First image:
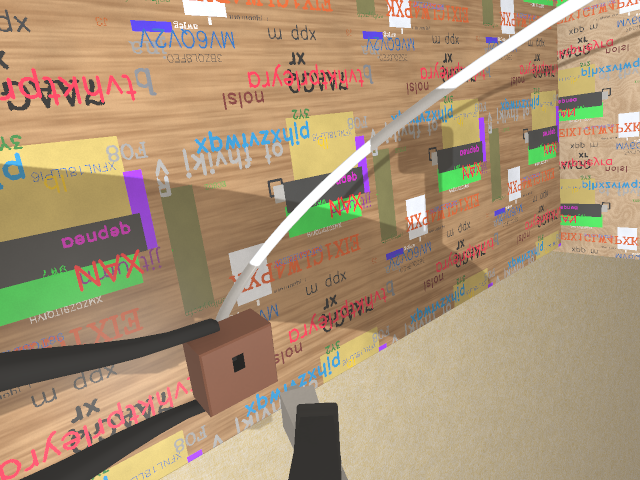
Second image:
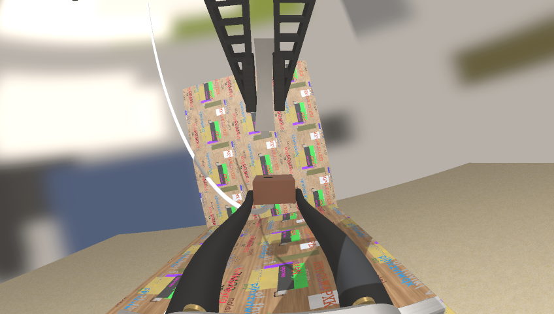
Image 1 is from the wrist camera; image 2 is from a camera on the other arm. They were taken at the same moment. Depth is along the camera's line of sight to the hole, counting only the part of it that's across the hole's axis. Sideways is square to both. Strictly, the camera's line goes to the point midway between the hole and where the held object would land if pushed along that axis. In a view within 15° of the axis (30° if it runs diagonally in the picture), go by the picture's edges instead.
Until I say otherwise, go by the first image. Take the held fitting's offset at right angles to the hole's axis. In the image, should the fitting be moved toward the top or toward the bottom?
Bottom

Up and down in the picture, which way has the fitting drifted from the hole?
Up

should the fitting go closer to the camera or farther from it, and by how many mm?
closer to the camera, 1.4 mm

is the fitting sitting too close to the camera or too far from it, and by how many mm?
too far from the camera, 1.4 mm

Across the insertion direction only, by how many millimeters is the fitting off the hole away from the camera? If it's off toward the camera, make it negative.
+1.4 mm

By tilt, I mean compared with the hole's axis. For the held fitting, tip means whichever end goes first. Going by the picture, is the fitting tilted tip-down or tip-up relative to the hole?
tip-up

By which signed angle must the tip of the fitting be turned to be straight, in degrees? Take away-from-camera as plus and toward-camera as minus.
-9°

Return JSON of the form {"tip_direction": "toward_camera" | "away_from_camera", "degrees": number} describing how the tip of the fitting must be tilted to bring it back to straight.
{"tip_direction": "toward_camera", "degrees": 9}
